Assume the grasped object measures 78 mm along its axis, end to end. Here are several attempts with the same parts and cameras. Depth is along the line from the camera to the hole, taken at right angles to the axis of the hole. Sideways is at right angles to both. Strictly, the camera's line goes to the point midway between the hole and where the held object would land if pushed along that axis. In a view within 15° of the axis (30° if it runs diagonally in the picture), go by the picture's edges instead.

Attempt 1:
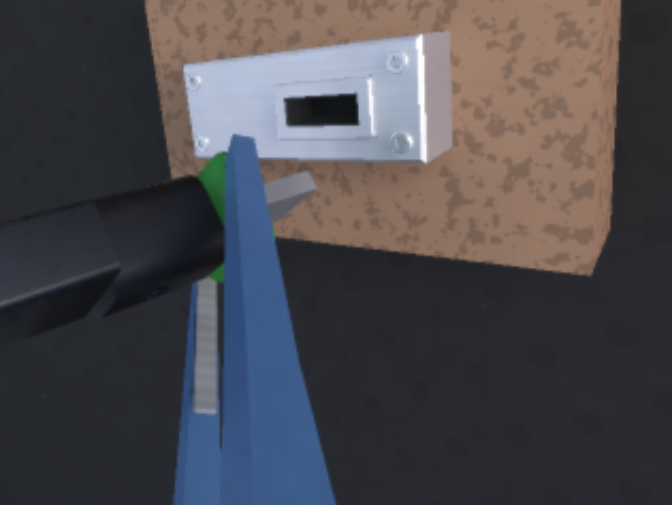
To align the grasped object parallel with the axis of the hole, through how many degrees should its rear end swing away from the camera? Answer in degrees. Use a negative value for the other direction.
-14
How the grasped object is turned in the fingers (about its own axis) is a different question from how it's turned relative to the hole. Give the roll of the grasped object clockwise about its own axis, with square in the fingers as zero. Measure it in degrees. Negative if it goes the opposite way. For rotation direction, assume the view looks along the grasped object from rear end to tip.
22
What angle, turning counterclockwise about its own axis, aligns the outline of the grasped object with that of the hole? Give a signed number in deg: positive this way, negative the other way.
-34
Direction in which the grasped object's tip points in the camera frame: [0.81, -0.25, 0.53]

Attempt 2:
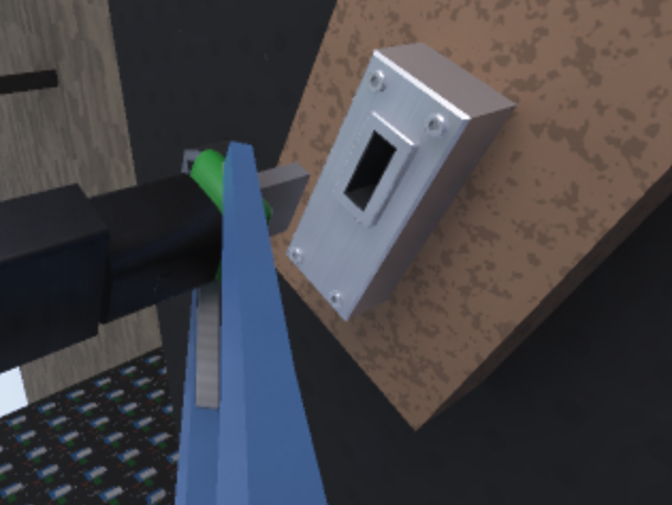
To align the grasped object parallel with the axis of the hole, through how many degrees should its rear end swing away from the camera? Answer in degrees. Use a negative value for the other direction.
0
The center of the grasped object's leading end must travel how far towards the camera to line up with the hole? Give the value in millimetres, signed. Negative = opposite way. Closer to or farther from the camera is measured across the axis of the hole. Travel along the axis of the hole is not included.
0.0
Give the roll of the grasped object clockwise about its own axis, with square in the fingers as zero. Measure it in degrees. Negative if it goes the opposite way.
0
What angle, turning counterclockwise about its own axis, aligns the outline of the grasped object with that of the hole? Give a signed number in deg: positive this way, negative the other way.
0
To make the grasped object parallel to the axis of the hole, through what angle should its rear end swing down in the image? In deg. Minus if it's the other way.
0
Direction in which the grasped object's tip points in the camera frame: [0.81, -0.25, 0.53]

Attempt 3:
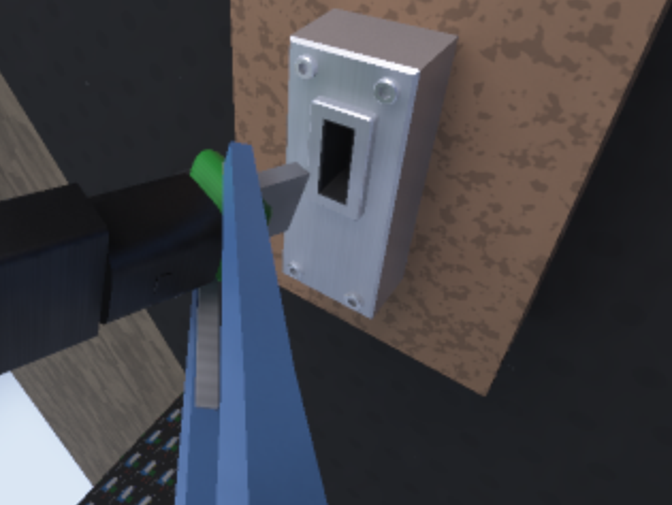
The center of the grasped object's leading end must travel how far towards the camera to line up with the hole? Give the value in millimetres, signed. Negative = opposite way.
7.7
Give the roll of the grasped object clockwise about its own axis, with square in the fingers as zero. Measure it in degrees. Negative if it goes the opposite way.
-1
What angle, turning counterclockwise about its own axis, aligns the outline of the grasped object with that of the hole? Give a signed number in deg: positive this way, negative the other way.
11
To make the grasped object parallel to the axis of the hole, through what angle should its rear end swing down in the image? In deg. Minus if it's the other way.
19
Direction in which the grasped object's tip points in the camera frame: [0.81, -0.25, 0.53]

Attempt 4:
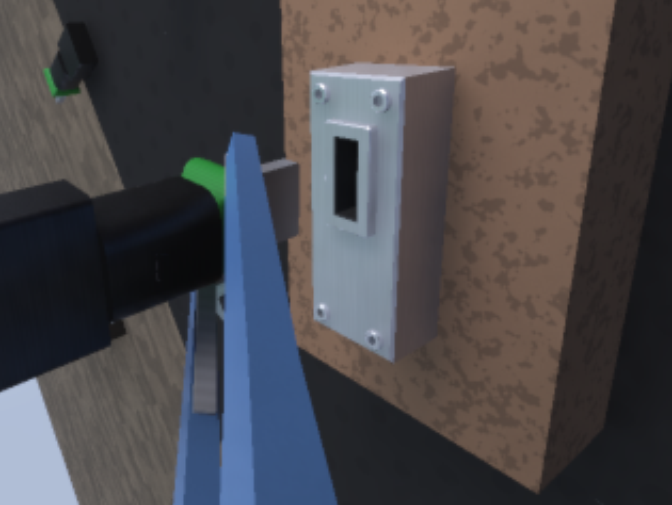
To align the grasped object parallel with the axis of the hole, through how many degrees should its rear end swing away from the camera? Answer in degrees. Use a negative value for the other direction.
0
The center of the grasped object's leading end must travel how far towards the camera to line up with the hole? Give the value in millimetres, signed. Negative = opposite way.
-2.1
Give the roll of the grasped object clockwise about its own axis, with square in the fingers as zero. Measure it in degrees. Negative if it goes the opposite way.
-25
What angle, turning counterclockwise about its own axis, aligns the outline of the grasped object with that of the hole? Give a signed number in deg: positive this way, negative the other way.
3
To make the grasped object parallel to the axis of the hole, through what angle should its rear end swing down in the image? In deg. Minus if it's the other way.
0
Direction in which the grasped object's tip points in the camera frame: [0.81, -0.25, 0.53]

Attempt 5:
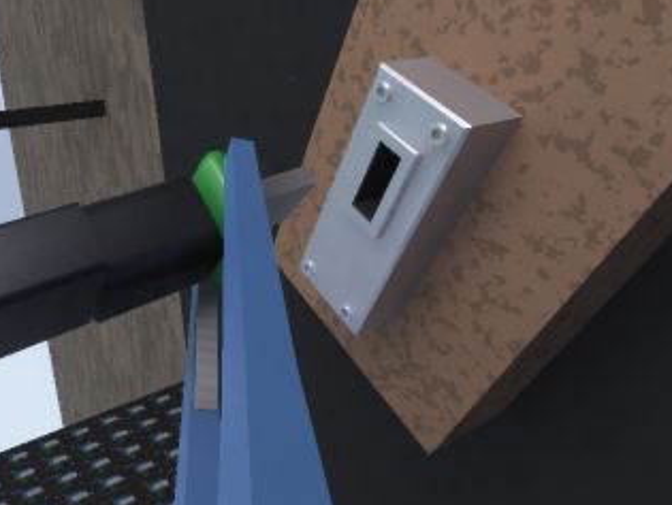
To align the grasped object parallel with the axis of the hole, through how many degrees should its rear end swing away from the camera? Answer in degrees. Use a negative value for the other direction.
-1
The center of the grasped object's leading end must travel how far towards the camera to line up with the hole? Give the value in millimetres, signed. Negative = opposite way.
-3.7
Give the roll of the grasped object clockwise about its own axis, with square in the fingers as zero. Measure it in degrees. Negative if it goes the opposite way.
17
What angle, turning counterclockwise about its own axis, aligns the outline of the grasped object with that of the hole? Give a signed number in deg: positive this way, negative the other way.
19
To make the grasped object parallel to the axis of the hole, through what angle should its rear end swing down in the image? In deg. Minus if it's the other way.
-5
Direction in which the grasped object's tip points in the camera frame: [0.84, -0.28, 0.46]

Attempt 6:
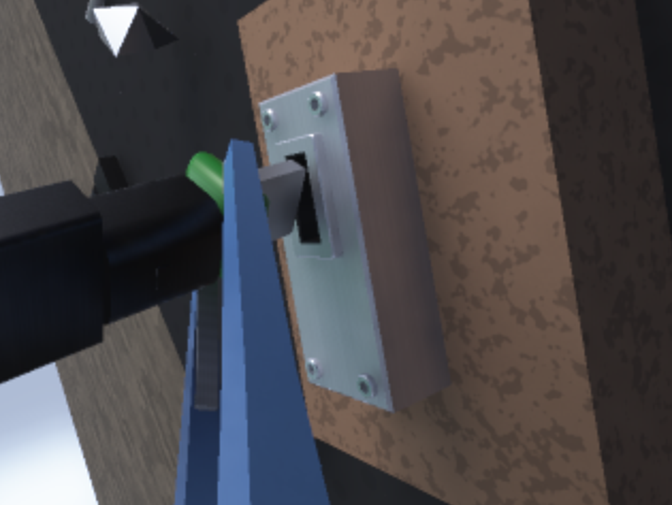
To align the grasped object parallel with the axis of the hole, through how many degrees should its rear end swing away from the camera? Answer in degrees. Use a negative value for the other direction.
4
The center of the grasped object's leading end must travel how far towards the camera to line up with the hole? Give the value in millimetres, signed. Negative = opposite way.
-0.2
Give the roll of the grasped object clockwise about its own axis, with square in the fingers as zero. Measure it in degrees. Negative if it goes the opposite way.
-11
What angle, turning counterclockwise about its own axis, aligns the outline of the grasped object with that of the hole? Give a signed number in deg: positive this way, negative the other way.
34
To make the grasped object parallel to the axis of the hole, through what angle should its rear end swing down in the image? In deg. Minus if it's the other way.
-5
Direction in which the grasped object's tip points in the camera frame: [0.81, -0.25, 0.53]

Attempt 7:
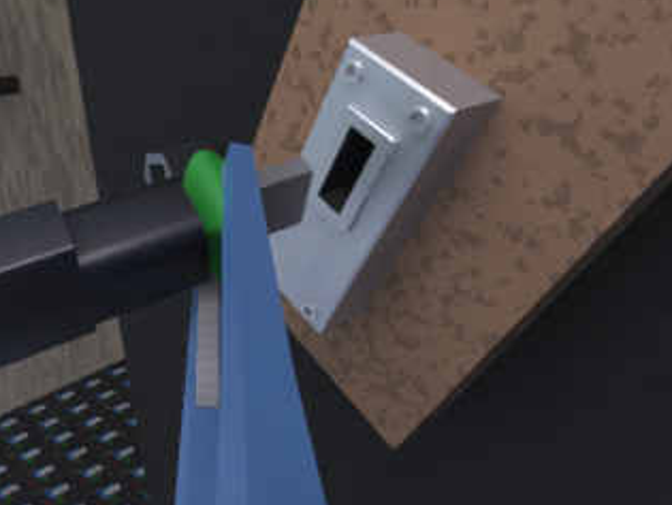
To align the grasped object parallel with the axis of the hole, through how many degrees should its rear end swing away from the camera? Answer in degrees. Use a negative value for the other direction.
-19
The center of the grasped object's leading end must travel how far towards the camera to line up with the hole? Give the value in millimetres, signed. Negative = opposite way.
1.4
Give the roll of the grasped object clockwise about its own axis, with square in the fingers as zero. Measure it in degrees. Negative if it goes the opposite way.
3
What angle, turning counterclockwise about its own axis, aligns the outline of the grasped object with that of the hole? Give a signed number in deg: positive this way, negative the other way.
2
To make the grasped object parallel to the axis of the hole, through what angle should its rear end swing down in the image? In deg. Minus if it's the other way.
-1
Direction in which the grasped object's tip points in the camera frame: [0.91, -0.31, 0.29]
